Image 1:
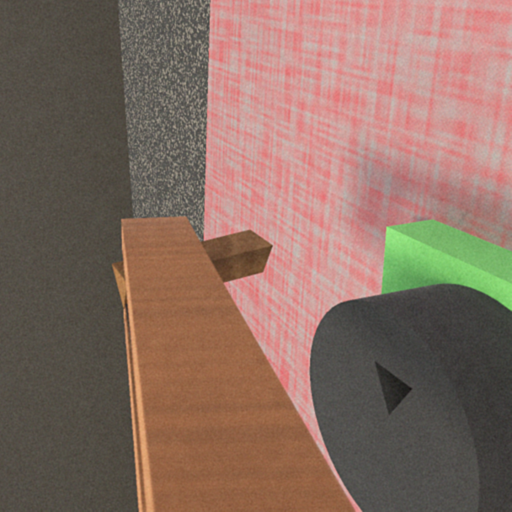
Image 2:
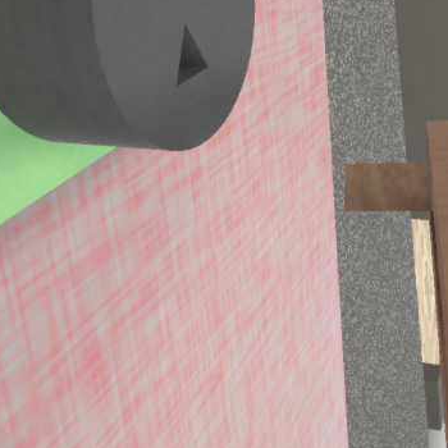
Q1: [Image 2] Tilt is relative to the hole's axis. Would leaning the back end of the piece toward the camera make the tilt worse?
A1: Yes
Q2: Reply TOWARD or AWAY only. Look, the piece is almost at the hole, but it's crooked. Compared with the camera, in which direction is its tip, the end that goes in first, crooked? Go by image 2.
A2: AWAY
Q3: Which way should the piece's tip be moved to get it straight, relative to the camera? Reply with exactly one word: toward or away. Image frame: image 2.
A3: toward
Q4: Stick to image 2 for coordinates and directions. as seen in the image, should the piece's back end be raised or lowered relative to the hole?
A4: it should be lowered.
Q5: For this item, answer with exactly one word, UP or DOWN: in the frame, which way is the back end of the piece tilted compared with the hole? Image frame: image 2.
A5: UP
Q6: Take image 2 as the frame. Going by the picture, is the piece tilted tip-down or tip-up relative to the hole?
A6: tip-down
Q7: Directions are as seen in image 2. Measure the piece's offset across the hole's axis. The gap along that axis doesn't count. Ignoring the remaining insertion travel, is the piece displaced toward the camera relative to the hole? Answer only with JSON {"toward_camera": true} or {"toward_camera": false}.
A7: {"toward_camera": false}
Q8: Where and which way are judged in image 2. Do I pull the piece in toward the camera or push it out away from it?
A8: Pull it in toward the camera, 20 mm.
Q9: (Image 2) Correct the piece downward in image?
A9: No
